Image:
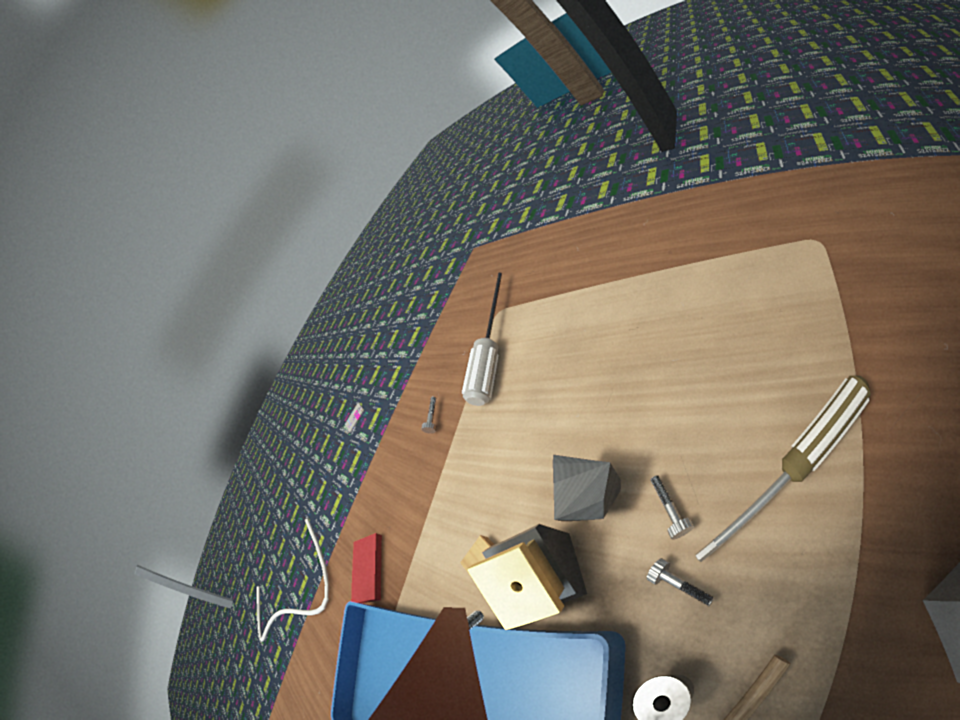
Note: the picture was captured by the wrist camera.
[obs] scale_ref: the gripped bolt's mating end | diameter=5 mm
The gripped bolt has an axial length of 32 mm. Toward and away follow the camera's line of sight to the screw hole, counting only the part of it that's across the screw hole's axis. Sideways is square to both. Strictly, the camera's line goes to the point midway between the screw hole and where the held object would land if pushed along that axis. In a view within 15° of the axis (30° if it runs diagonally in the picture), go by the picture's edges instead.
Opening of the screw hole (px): (516, 586)
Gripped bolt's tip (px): (479, 615)
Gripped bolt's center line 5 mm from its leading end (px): (473, 619)
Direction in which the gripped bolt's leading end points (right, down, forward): [0.45, 0.19, 0.87]
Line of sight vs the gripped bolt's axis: 37 deg
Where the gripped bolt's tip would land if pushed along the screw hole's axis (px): (494, 598)
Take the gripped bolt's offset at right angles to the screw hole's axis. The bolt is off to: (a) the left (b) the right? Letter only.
a
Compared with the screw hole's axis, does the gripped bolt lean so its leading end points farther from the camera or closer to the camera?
Farther
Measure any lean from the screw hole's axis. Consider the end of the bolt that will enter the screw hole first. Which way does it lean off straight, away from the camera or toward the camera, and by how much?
Away from the camera, 7°
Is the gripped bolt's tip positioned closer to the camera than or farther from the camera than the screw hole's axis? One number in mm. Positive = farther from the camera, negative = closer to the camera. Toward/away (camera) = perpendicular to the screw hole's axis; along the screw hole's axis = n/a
13.5
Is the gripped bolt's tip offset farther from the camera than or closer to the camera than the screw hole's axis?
Farther
